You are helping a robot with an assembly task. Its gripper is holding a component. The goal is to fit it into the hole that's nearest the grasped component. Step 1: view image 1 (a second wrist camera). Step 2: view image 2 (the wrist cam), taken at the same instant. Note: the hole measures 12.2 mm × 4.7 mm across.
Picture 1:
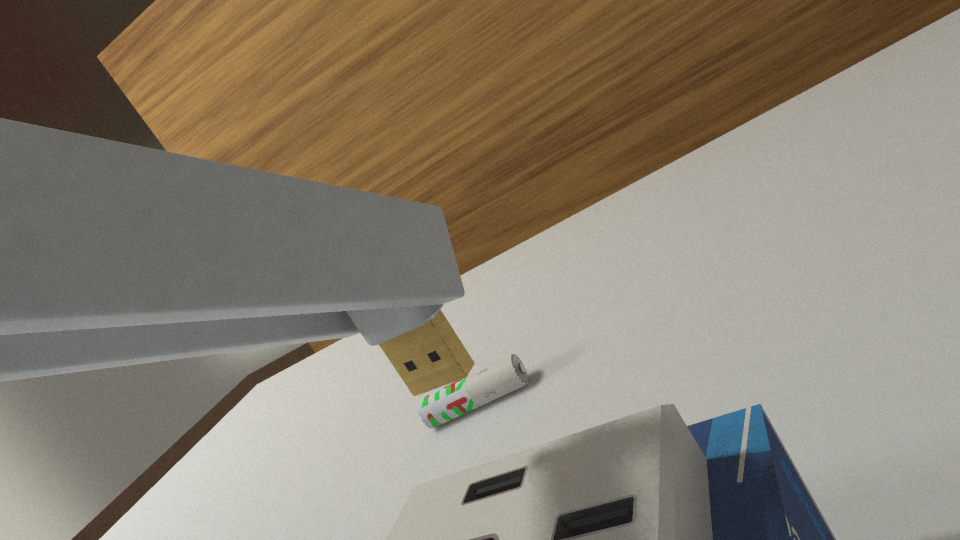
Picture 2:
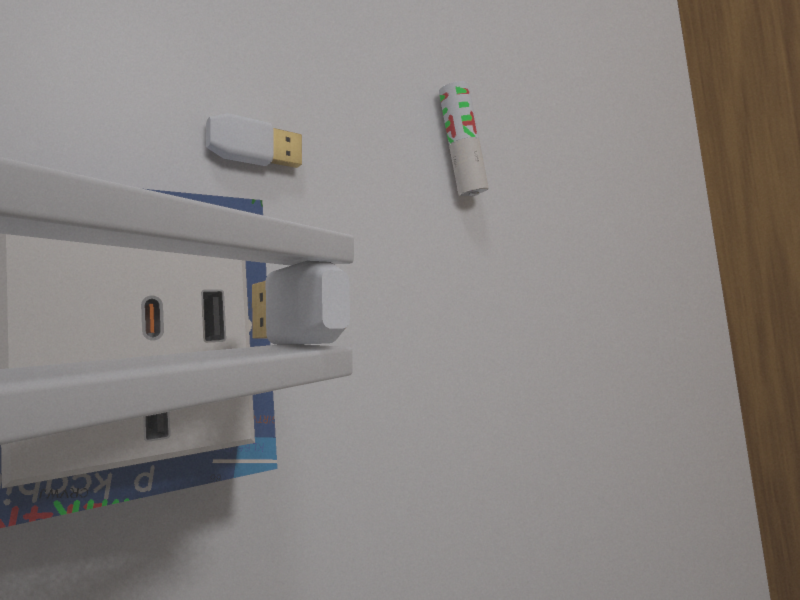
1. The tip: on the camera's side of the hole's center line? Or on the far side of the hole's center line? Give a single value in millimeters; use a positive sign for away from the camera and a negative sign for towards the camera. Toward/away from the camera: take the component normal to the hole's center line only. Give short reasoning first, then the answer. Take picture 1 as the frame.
Picture 1: tip at (444, 380), hole at (494, 485)
Picture 2: tip at (261, 311), hole at (213, 315)
Let g be the gap along the axis, d the offset away from picture 1's camera, and s the offset to the right in picture 1
s ≈ 3.3 mm
In picture 1 it looks 19.1 mm out along the axis: 0.87 g + 0.49 d - 0.01 s = 19.1
In picture 2 it looks 9.9 mm out along the axis: 0.29 g + 0.88 d + 0.39 s = 9.9
Solving: g = 20.2 mm, d = 3.1 mm
Answer: 3.1
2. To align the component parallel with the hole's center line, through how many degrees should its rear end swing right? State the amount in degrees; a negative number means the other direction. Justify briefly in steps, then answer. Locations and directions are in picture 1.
Tip at (444, 380)
10 mm back along its center line: (413, 334)
If it were straight, that would be at (412, 334)
The difference has a component of 1.2 px right
At about 5.89 px/mm, that's 1.2 / 5.89 = 0.2 mm
Its rear end leans asin(0.2 / 10) = 1° that way, so its tip points left
Answer: -1
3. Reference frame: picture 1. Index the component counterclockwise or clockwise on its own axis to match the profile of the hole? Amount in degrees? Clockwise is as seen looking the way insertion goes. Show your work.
Across its tip, its midline runs from (418, 390) to (471, 370)
Matched to the hole, that would run from (418, 390) to (472, 369)
So it's rolled about 2° clockwise
Answer: counterclockwise, 2 deg
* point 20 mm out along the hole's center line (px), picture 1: (432, 397)
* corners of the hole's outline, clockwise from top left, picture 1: (470, 484), (526, 467), (520, 486), (462, 504)
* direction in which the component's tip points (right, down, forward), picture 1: [0.51, 0.83, 0.21]
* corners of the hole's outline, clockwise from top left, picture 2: (202, 291), (222, 291), (224, 339), (205, 341)
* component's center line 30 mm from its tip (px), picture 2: (325, 301)
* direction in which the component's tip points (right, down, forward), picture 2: [-0.58, 0.08, 0.81]
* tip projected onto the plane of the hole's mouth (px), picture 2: (232, 318)
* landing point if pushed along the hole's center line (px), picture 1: (503, 466)
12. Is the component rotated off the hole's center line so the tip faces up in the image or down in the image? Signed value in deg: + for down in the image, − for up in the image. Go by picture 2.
-1
